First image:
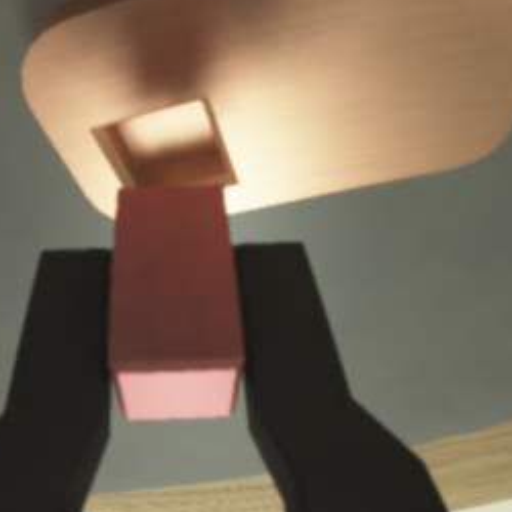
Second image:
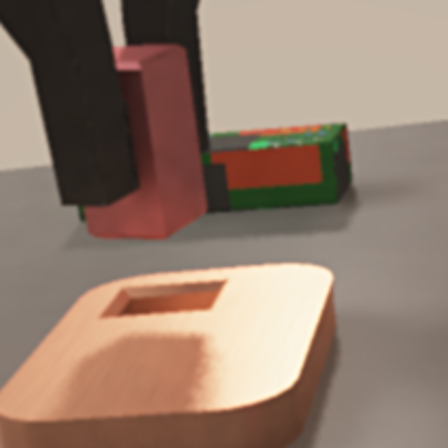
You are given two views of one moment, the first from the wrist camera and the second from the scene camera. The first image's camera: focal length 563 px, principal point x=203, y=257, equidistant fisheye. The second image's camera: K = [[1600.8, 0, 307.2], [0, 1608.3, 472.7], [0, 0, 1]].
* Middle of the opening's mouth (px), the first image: x=167, y=157
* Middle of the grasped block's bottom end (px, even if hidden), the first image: x=171, y=217
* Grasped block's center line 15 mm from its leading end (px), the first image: x=174, y=299
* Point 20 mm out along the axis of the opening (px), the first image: x=163, y=252
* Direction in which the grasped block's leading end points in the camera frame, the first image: [-0.06, -0.78, 0.63]
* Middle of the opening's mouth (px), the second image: x=165, y=298
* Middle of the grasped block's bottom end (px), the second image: x=149, y=227
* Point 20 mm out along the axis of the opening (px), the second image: x=149, y=184
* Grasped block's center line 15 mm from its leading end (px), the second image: x=136, y=140
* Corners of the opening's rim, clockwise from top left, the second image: x=129, y=288, x=219, y=282, x=203, y=308, x=109, y=315
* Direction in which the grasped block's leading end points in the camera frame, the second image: [0.11, 0.90, 0.42]
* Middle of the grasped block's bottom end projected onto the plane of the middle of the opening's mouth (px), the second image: x=159, y=299
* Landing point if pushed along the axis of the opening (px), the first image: x=173, y=160
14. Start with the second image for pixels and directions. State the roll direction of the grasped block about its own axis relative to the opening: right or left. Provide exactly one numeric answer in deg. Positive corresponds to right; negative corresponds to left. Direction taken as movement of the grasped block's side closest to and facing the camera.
-18
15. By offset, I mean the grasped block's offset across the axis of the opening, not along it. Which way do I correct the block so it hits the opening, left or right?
right
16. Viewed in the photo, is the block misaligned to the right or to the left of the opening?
Left
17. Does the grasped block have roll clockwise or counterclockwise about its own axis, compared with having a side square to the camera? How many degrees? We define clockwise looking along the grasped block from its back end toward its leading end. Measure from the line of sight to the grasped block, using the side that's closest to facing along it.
32 deg clockwise
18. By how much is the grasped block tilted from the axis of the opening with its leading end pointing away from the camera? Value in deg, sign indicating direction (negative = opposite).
3
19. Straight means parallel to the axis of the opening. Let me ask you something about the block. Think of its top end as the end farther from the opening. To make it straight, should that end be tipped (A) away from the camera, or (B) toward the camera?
A
